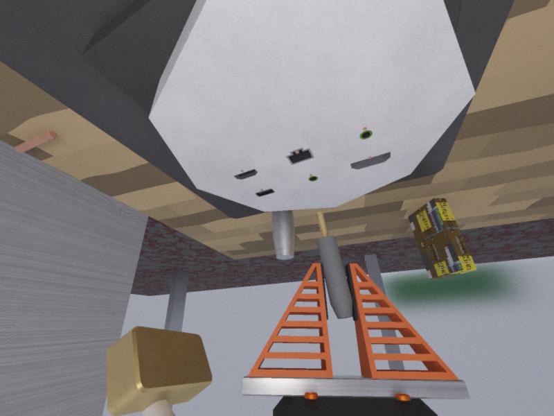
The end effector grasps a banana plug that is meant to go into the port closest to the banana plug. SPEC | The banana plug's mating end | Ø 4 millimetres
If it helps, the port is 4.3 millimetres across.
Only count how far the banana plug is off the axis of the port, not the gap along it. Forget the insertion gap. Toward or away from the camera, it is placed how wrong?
Too much toward the camera
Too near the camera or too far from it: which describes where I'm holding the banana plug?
Too near the camera.
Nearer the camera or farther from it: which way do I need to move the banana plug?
Farther from it.
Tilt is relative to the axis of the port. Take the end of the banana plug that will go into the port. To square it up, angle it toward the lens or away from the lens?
Toward the lens
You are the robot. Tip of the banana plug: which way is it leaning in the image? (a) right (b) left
b
